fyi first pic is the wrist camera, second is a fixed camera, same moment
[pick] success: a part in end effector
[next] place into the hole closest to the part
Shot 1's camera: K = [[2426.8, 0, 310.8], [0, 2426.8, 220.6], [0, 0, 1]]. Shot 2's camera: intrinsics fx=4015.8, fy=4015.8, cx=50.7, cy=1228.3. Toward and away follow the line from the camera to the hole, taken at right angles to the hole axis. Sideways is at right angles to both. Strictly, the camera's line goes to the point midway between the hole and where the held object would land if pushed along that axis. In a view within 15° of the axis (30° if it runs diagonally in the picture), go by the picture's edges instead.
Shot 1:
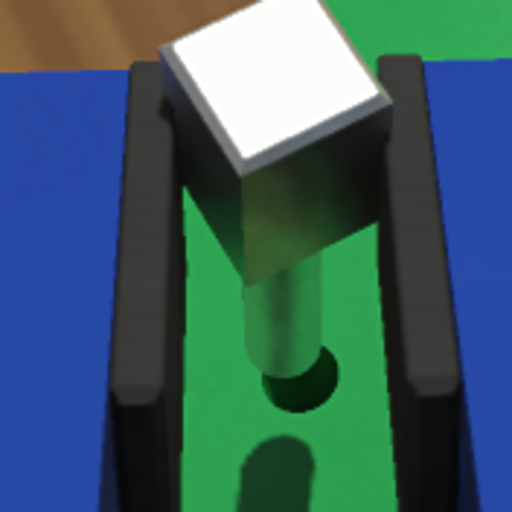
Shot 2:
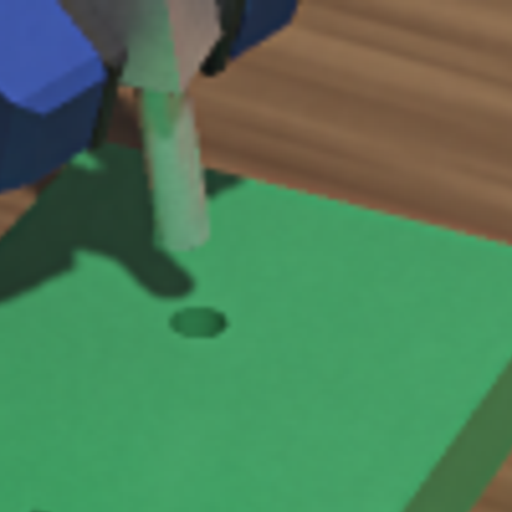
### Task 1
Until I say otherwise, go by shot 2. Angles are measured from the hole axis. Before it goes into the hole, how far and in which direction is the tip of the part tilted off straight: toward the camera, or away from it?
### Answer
8° away from the camera

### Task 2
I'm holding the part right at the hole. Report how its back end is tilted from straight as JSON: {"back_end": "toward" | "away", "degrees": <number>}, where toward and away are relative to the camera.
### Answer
{"back_end": "toward", "degrees": 8}

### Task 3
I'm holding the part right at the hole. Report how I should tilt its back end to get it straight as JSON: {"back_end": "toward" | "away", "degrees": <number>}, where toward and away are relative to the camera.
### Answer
{"back_end": "away", "degrees": 8}

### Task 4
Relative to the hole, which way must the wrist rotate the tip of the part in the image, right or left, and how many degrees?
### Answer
Left, 8 degrees

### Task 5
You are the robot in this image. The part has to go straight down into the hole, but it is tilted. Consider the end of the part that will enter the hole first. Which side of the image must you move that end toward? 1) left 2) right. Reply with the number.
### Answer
1

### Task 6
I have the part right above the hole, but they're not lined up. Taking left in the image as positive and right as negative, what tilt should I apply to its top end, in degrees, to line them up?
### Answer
-8°

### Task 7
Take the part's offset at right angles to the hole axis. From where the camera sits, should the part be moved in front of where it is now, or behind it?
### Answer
in front

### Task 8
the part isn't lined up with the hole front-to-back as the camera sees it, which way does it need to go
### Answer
forward, toward the camera

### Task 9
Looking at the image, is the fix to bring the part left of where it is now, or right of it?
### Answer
The fix is to bring it right.
